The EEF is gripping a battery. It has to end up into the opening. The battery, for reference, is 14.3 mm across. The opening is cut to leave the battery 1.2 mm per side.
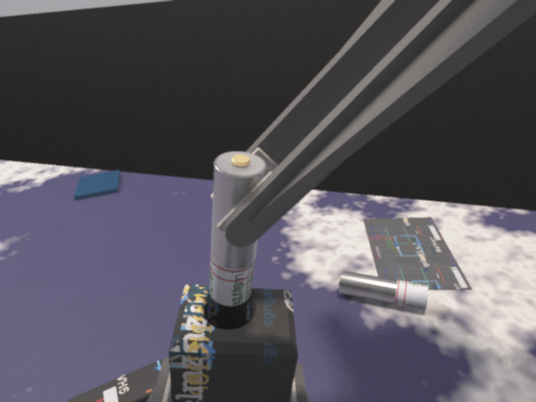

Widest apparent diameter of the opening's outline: 49 px
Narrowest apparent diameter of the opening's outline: 36 px
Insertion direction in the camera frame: [-0.09, 0.87, 0.49]
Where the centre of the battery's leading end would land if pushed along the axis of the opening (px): (229, 297)
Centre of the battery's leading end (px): (230, 290)
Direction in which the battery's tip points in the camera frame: [-0.11, 0.82, 0.56]

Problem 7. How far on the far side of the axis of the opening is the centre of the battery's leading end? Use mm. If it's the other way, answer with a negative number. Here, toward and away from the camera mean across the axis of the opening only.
5.2

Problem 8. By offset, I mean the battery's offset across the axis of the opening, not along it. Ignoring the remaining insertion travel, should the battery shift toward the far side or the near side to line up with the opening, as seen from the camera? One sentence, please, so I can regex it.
It should shift toward the near side.

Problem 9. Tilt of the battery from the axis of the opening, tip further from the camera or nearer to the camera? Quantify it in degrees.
Further, 5.0 deg

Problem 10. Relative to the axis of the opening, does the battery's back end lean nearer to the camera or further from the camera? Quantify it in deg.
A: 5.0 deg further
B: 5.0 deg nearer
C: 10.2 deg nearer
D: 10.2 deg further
B
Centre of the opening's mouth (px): (228, 308)
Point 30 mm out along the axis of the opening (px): (232, 234)
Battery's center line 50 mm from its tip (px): (240, 162)
